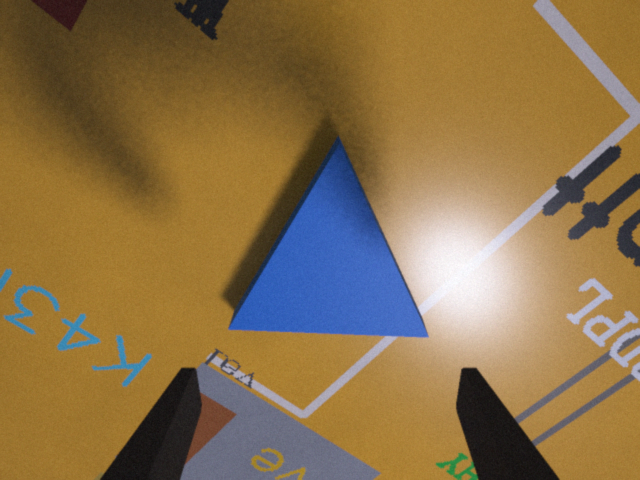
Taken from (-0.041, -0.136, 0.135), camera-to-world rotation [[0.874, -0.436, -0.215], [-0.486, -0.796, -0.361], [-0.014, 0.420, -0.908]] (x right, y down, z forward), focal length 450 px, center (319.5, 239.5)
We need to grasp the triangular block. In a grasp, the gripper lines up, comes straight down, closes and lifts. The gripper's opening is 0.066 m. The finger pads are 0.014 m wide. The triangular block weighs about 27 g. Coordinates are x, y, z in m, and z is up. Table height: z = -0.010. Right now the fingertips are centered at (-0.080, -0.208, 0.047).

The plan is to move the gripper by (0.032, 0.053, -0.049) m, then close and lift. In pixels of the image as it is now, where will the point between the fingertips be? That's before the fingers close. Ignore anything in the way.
(336, 107)

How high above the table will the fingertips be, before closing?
0.008 m

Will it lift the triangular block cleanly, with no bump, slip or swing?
No
